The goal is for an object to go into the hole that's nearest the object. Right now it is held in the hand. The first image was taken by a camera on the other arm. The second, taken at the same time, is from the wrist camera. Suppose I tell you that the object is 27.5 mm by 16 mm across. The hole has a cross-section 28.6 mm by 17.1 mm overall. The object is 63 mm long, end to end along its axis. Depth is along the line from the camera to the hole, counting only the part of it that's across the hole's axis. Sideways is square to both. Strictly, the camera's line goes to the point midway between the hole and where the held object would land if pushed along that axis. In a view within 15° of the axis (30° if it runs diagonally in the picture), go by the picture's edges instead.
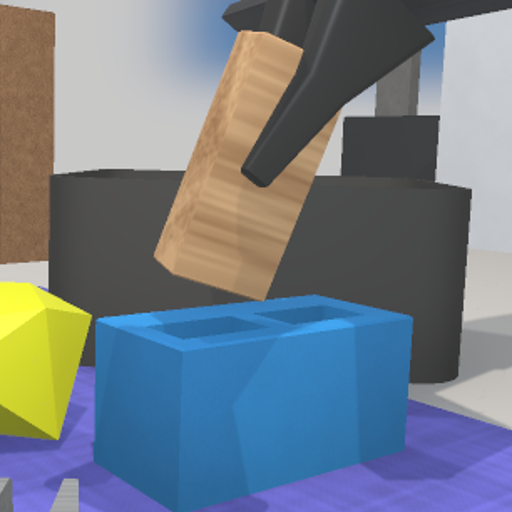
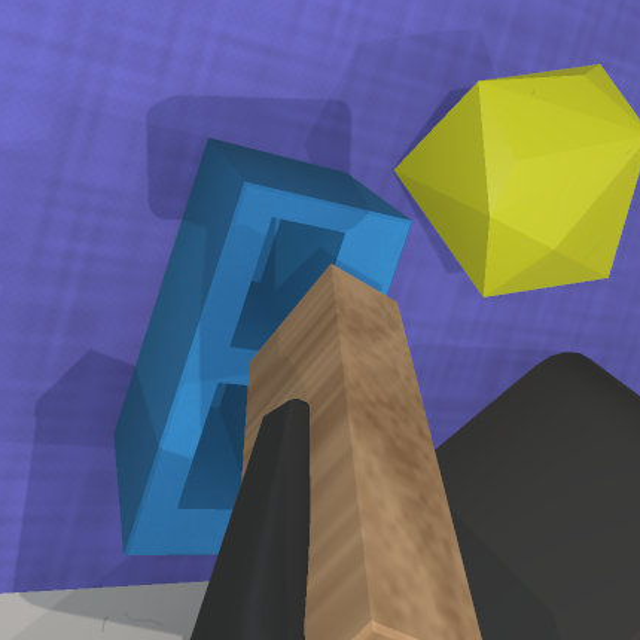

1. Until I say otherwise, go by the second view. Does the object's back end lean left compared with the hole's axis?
yes
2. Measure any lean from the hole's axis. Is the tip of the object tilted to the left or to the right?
The tip is tilted to the right.
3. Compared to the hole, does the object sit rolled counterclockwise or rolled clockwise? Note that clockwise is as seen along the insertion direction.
clockwise
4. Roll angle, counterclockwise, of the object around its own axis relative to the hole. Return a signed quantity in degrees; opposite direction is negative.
-15
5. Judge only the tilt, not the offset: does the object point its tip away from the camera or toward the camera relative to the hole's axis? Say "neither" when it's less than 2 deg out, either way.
neither
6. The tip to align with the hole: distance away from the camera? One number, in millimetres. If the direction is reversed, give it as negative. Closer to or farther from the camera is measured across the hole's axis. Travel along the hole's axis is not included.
-5
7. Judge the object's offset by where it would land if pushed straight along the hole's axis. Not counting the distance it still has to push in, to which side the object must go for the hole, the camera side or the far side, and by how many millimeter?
To the camera side, 5 mm.
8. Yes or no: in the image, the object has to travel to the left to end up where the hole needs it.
Yes
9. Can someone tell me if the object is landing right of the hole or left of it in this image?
It's landing right of it.
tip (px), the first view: [207, 280]
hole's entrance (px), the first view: [208, 326]
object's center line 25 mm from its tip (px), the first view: [242, 192]
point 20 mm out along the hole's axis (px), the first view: [210, 251]
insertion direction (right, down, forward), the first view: [-0.03, 0.99, 0.14]
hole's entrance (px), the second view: [288, 288]
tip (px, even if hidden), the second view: [322, 330]
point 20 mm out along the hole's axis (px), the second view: [320, 335]
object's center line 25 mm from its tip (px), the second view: [330, 433]
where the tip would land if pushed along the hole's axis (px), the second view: [304, 304]
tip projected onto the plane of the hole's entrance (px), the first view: [206, 322]
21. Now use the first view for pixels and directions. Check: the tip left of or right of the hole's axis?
left
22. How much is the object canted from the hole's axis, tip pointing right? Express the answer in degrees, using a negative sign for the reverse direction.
-19
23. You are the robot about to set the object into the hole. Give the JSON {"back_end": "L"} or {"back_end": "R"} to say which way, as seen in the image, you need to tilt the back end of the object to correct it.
{"back_end": "L"}
